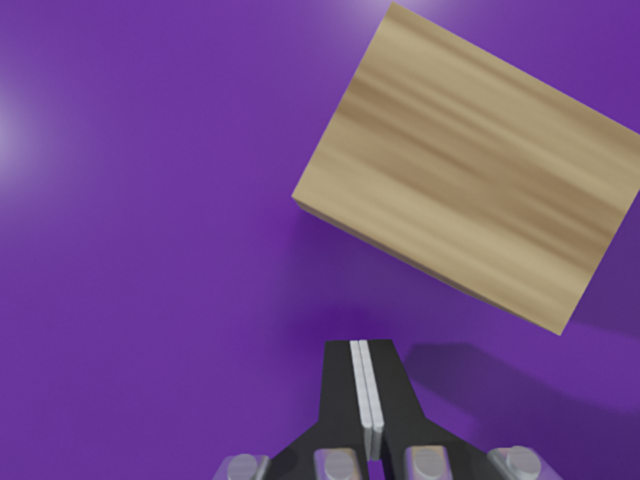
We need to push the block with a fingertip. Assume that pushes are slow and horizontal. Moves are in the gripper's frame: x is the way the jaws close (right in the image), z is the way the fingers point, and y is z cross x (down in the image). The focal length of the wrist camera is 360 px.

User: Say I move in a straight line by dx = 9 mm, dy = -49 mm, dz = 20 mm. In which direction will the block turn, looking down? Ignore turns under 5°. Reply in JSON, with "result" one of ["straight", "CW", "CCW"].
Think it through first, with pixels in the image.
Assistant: The push goes from [357, 356] to [390, 142].
In the image, it goes mostly up.
The center of mass is at [437, 185]. Projected to the push's height, it's at [433, 186].
The push's line passes left of the center of mass.
Pushing up, left of the center of mass, turns it clockwise.
Answer: {"result": "CW"}
